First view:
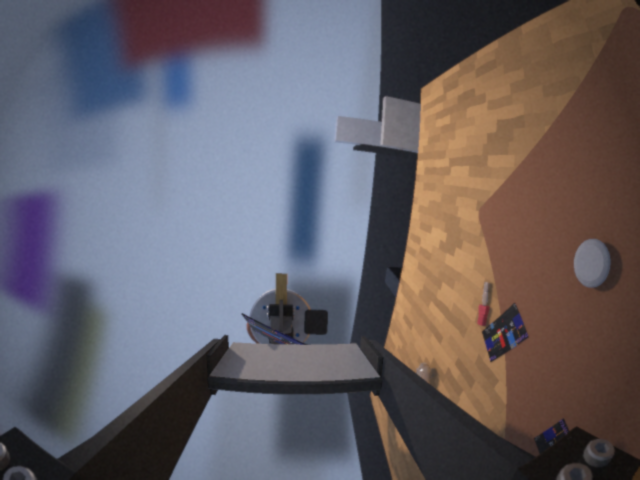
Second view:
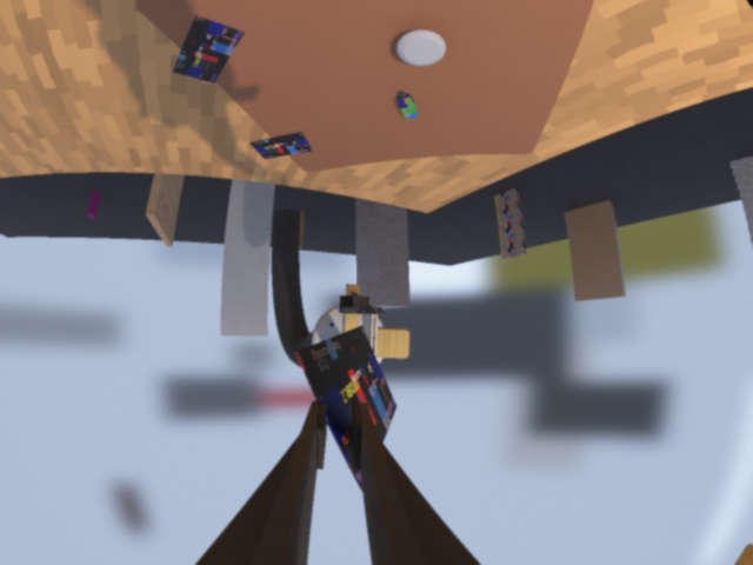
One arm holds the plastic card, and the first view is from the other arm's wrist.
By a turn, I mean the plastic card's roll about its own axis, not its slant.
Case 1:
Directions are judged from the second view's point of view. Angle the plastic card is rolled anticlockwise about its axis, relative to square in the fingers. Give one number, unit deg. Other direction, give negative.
26
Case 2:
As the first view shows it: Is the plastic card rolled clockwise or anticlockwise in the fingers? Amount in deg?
26° clockwise
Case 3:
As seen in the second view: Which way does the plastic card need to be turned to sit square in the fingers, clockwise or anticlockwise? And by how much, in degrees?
26° clockwise
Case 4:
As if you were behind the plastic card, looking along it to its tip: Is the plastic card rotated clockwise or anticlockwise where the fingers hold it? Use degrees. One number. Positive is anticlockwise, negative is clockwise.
26
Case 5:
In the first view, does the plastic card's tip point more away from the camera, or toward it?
toward
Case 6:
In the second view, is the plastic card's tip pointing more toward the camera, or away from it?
away
